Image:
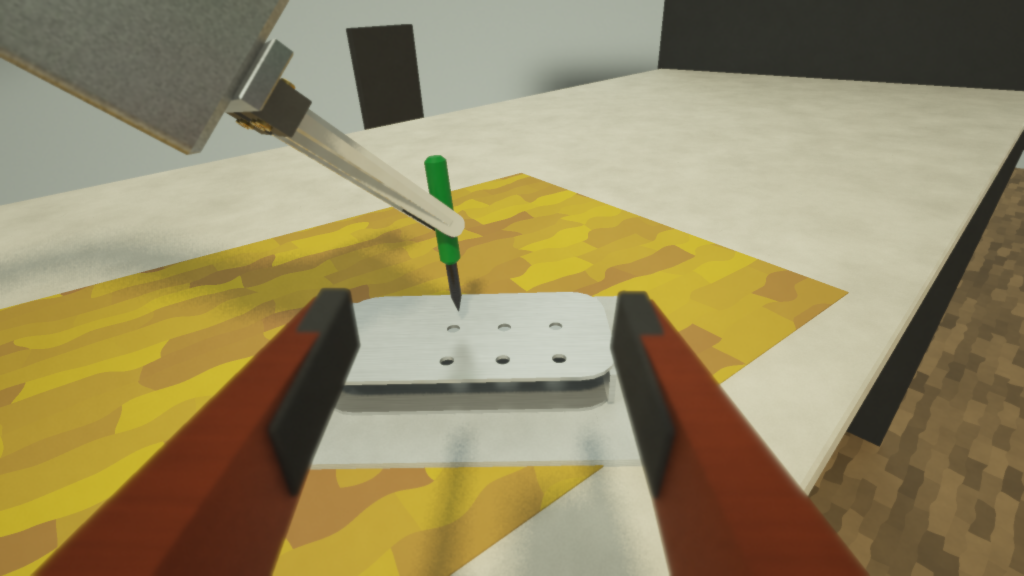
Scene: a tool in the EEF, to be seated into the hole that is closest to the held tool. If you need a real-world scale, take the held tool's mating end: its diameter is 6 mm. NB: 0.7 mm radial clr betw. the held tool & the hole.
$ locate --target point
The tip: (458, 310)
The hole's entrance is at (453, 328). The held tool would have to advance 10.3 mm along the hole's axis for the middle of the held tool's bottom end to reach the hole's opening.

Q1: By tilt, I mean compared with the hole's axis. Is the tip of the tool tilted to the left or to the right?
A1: The tip is tilted to the right.
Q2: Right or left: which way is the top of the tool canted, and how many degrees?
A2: Left, 2 degrees
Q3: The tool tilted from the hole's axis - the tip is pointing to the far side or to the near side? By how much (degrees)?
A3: 5° to the near side
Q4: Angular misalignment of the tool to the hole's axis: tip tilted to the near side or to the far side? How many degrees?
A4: 5° to the near side
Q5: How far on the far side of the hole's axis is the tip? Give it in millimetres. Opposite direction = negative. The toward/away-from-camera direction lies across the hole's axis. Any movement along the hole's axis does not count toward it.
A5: 0.9
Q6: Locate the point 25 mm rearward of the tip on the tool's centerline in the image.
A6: (451, 268)
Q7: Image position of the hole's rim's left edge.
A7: (446, 329)
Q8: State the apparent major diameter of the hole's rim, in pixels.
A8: 13
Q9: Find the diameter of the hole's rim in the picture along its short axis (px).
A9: 8
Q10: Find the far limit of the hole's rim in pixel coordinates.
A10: (453, 324)
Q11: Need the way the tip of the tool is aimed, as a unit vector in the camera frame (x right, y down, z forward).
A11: [0.09, 0.90, 0.43]
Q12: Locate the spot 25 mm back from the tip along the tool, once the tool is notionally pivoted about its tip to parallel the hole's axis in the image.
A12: (453, 269)
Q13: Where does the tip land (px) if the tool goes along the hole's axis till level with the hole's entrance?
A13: (460, 326)
